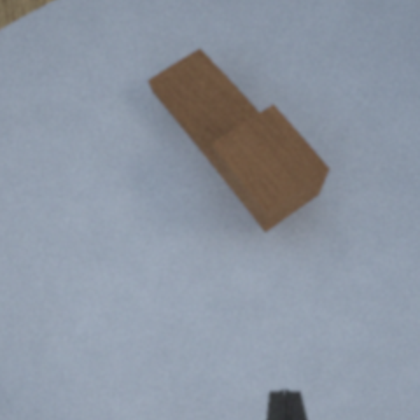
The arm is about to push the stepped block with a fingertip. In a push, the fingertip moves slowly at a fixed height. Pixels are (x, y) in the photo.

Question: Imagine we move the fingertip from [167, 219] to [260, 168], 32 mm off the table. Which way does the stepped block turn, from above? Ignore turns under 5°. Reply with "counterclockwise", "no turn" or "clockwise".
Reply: counterclockwise
